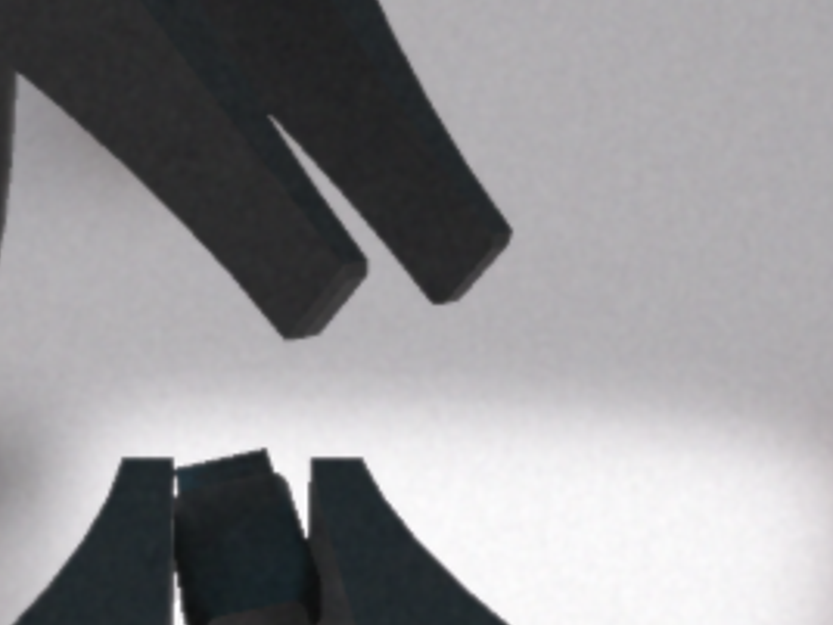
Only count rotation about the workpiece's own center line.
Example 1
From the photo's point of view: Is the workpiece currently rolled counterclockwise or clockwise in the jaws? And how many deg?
Counterclockwise, 12 degrees

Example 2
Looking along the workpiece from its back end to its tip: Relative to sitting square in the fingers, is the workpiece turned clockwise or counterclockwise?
Counterclockwise

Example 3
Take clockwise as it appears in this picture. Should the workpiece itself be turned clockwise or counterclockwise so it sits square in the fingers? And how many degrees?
Clockwise, 12 degrees

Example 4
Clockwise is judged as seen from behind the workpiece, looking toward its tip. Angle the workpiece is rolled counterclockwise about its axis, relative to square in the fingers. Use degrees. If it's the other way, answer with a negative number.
12
